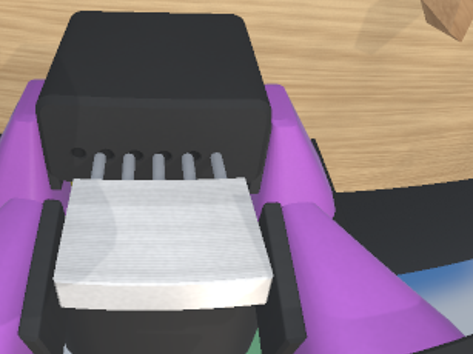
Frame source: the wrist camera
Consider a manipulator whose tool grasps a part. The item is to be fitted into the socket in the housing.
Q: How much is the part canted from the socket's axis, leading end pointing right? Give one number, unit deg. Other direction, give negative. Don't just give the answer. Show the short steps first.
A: Leading end at (158, 158)
30 mm back along its center line: (164, 295)
If it were straight, that would be at (156, 312)
The difference has a component of 6.3 px right
At about 8.0 px/mm, that's 6.3 / 8.0 = 0.8 mm
Its tail end leans asin(0.8 / 30) = 2° that way, so its leading end points left
Final answer: -2

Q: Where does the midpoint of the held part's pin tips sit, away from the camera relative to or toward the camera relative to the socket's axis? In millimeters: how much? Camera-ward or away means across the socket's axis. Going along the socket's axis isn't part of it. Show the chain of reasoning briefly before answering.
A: Leading end at (158, 158), socket at (135, 156)
Gap along the axis ≈ 0.6 mm
Pushed straight in, it lands at (158, 155)
Its miss has a component of 2.0 px toward the camera
Scale that way ≈ 3.97 px/mm
Offset = 2.0 / 3.97 = 0.5 mm
Final answer: toward, 0.5 mm

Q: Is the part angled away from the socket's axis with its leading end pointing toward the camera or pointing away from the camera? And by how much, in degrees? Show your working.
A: If it were straight, the part would be seen about 45° from end-on
It's seen about 37° from end-on
Its tail end leans 45 - 37 = 8° toward the camera, so its leading end points away from the camera
Final answer: away, 8°

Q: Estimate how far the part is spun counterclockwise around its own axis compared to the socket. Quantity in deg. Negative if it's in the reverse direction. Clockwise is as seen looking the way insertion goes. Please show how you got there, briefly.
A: Across its leading end, its midline runs from (94, 157) to (221, 156)
Matched to the socket, that would run from (94, 157) to (221, 156)
So it's rolled about 0°
Final answer: 0

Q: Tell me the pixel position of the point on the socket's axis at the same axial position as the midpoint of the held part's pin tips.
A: (135, 158)
